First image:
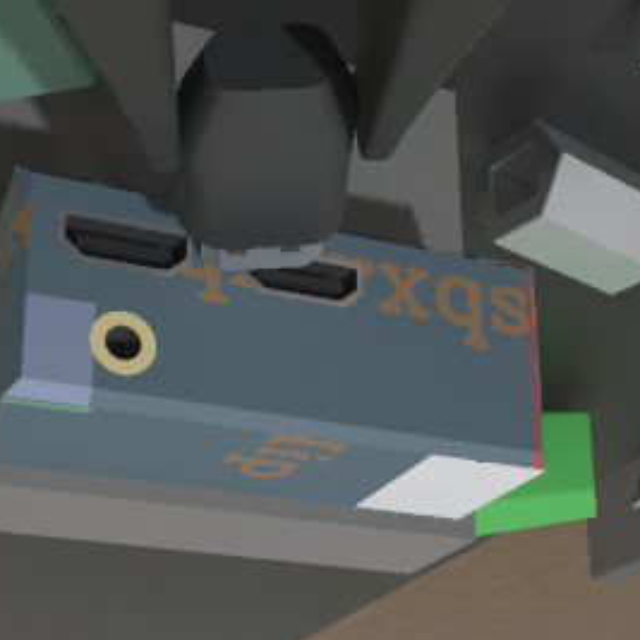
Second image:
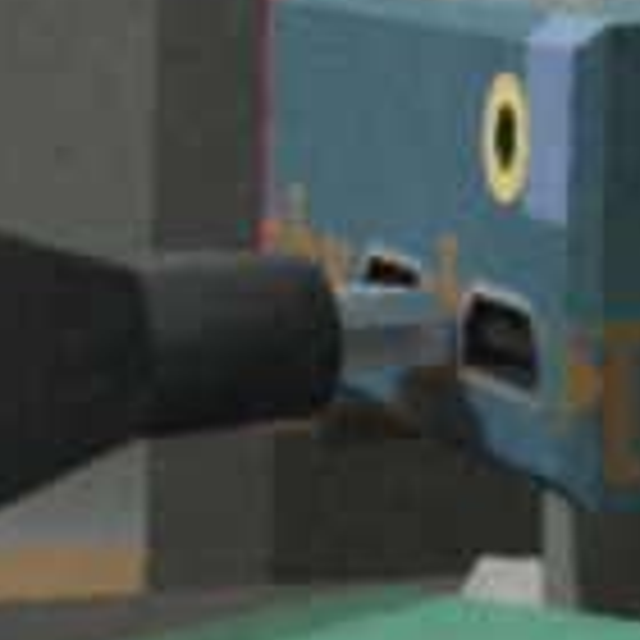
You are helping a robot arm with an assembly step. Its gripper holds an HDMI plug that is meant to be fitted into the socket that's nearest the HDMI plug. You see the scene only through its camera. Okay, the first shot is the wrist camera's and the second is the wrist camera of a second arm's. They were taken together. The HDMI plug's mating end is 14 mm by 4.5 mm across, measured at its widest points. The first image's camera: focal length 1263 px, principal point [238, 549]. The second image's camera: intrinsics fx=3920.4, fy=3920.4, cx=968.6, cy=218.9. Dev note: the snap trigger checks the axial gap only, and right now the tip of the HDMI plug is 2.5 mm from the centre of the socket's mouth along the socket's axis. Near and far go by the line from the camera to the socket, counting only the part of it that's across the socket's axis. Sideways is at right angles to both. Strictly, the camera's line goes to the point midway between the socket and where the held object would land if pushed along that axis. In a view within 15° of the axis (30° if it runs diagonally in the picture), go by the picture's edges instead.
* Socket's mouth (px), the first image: [302, 276]
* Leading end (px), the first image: [261, 252]
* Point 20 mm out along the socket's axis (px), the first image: [376, 191]
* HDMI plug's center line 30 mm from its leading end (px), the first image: [268, 85]
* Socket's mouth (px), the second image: [393, 299]
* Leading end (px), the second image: [383, 321]
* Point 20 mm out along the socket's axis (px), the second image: [86, 303]
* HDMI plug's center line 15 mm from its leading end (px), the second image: [183, 341]
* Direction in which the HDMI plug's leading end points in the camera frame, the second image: [0.71, -0.06, 0.71]
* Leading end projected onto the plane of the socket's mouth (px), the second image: [422, 321]
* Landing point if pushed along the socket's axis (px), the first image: [253, 262]
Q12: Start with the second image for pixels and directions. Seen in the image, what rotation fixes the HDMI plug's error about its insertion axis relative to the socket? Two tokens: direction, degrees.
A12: clockwise 4
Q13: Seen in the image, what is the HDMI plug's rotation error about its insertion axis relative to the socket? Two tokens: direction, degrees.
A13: anticlockwise 4
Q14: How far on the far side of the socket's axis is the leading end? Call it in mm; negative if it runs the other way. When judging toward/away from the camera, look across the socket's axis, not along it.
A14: -6.1
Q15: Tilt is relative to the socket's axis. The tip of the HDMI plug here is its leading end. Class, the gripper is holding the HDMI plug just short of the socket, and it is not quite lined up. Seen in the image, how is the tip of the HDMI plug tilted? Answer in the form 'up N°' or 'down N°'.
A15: up 4°
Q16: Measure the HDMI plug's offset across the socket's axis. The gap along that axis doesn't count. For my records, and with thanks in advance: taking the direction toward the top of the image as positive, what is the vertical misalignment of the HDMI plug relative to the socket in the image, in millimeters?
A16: -1.4 mm
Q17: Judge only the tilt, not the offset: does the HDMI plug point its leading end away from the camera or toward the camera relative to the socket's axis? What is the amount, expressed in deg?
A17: Away, 20°
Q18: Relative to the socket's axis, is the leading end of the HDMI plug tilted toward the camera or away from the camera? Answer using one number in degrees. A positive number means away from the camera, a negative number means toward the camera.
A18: 20
